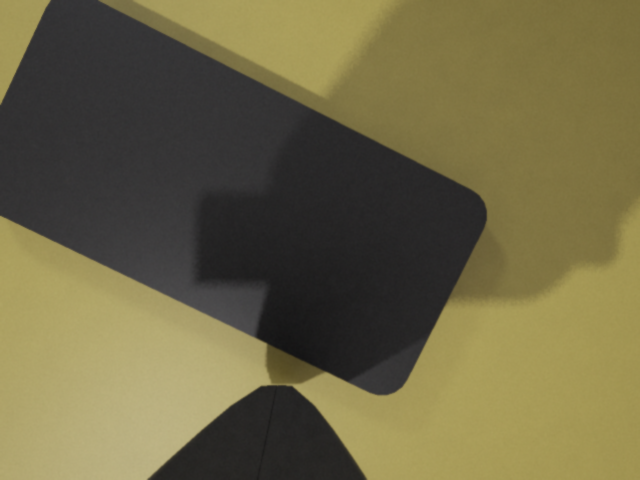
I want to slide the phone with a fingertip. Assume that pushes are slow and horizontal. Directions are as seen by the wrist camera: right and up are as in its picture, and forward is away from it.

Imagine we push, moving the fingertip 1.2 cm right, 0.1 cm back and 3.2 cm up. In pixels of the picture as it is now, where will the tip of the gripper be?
(317, 285)

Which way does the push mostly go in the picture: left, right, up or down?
up

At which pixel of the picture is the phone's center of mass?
(234, 200)

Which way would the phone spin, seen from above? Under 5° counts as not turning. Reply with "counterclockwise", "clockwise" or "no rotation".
counterclockwise
